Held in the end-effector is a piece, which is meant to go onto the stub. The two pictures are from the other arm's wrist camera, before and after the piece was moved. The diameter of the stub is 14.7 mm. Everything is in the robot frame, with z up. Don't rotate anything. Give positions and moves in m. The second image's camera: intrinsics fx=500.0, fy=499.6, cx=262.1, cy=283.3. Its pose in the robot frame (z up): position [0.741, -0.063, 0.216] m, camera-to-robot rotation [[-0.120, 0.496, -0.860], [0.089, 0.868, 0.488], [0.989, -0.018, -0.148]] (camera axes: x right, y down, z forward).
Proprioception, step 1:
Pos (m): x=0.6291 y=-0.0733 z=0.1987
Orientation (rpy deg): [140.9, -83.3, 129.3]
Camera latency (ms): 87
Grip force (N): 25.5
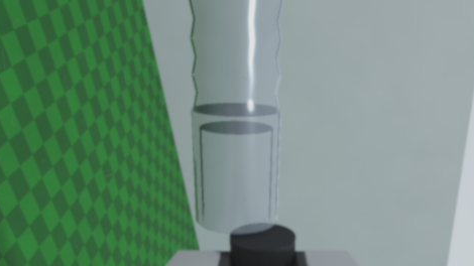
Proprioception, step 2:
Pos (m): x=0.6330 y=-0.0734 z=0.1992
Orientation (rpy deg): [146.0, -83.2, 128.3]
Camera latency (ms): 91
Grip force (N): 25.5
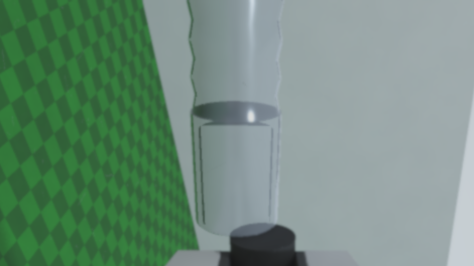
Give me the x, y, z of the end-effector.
x=0.6330 y=-0.0734 z=0.1992
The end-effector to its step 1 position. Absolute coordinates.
x=0.6291 y=-0.0733 z=0.1987
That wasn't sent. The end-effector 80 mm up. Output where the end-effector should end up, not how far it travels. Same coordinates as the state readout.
x=0.6330 y=-0.0734 z=0.2792
